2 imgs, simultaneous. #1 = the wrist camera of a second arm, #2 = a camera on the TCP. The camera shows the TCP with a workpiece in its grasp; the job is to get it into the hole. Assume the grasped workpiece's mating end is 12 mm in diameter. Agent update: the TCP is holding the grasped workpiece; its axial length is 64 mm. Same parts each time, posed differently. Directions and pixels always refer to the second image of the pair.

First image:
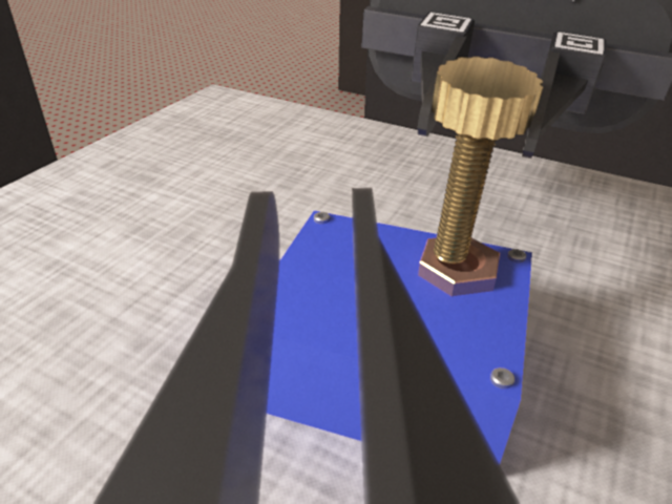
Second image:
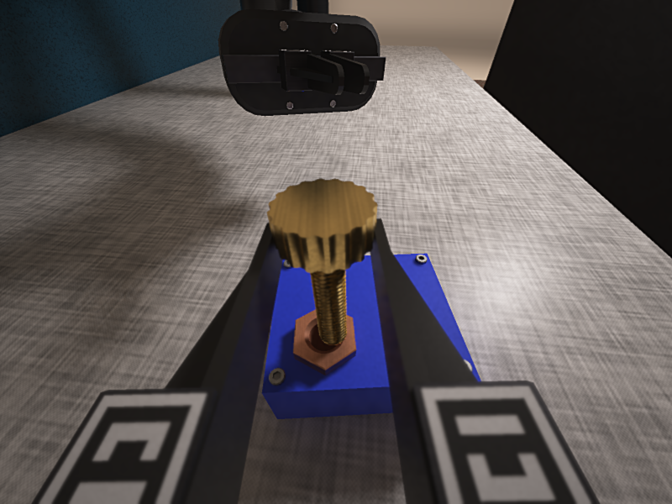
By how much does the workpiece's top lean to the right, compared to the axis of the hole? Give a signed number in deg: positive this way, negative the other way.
-2
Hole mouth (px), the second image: (324, 333)
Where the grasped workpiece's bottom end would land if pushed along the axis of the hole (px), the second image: (333, 333)

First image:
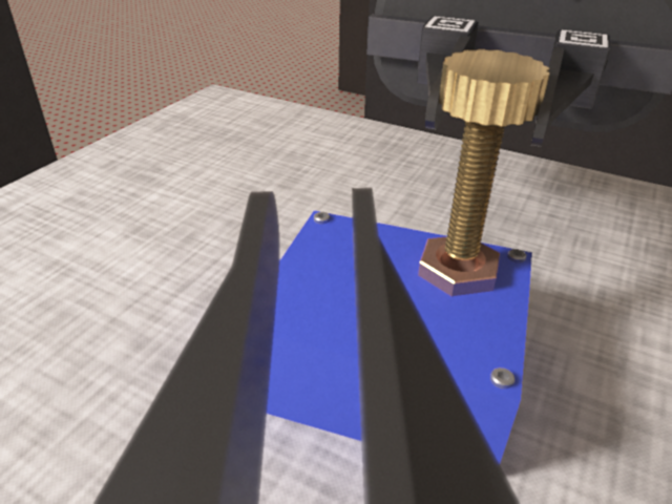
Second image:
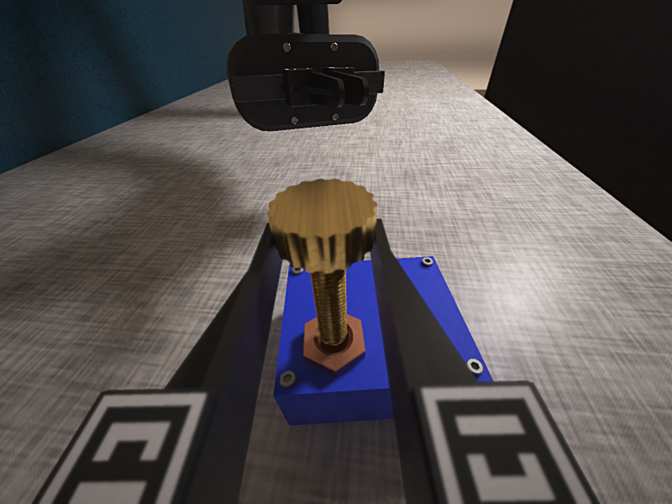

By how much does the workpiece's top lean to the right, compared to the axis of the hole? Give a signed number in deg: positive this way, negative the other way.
0

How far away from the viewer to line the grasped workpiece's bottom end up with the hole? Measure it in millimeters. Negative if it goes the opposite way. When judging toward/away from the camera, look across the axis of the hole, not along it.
0
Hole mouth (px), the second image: (333, 336)
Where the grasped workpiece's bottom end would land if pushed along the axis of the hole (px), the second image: (333, 336)

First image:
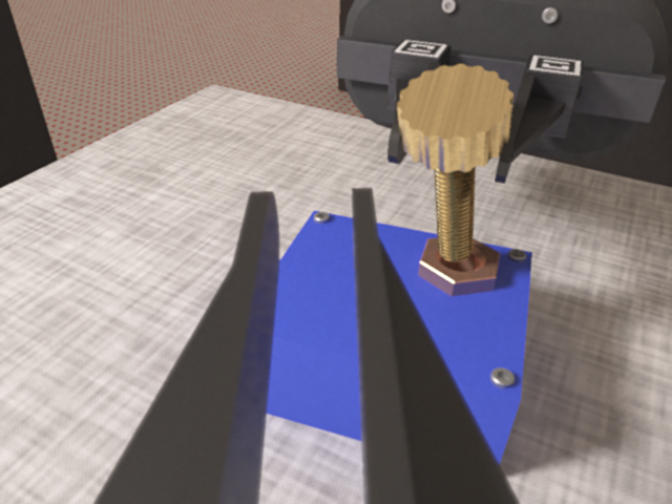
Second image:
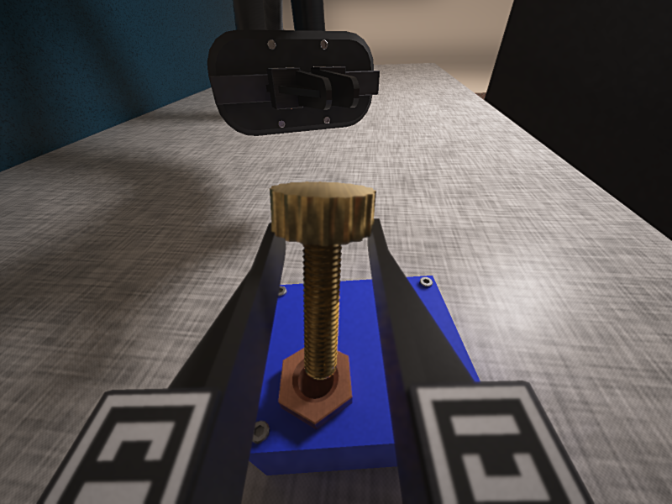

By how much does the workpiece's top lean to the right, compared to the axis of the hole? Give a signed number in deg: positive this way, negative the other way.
9

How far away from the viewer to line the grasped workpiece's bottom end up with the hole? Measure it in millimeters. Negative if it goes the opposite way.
-1
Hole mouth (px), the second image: (315, 377)
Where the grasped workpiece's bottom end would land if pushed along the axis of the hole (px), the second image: (321, 371)
